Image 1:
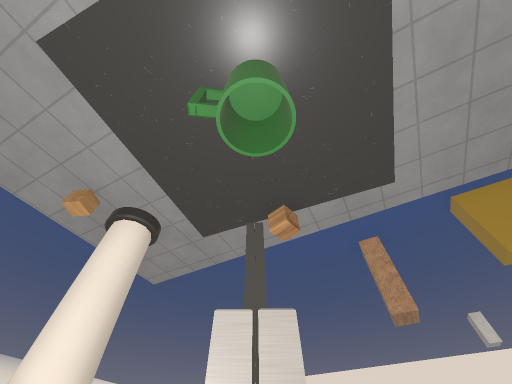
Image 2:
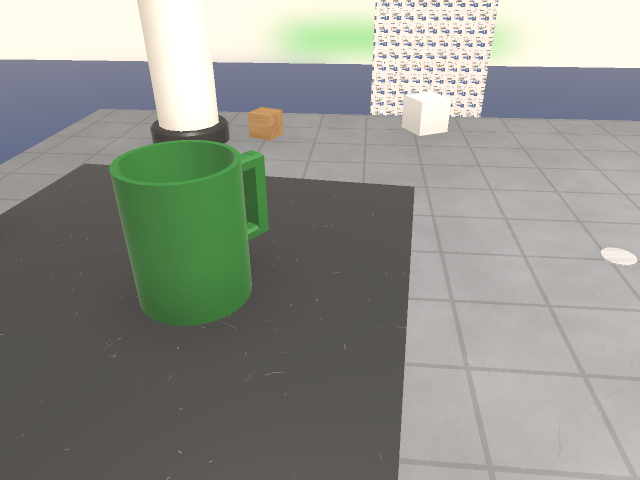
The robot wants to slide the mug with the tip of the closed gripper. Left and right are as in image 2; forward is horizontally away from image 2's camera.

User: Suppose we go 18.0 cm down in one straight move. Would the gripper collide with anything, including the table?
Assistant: Yes
